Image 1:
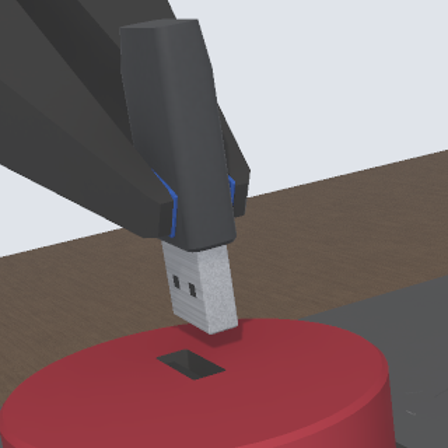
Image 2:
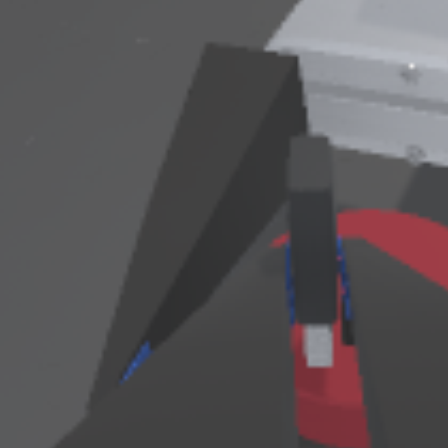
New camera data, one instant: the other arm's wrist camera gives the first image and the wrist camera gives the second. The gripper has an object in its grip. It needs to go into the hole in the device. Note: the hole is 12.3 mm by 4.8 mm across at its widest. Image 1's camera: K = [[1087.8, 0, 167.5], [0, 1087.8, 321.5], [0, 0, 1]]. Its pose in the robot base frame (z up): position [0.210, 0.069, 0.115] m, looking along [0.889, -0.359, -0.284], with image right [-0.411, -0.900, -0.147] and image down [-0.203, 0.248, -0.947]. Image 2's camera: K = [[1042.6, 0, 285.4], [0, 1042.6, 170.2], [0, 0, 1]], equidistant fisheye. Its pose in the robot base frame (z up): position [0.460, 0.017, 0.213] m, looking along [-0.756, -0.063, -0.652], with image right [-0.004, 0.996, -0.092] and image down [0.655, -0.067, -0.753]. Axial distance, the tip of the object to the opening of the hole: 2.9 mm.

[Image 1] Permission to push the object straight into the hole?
No. Tilt the object's upper end 3° further from the camera, pivoting on its lower end. Shift the object 2.9 mm to the left and 9.0 mm nearer to the camera. Then slide it straight in.
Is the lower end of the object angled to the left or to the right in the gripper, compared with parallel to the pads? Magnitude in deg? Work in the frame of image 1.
2° right
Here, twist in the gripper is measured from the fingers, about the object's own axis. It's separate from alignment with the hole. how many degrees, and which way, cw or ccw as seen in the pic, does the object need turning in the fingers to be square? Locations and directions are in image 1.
4° ccw
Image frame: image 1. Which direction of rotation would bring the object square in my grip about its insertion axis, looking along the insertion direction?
Counterclockwise
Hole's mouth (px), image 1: (189, 363)
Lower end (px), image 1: (205, 320)
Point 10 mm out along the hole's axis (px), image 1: (178, 291)
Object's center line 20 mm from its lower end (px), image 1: (182, 179)
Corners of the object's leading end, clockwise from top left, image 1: (173, 314), (201, 306), (239, 326), (209, 335)
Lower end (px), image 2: (319, 341)
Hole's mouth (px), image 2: (354, 319)
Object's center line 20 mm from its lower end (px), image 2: (315, 259)
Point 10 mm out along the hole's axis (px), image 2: (351, 282)
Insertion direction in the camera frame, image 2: [0.09, 0.75, 0.65]
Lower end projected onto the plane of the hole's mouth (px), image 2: (320, 351)
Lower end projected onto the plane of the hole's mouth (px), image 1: (208, 340)
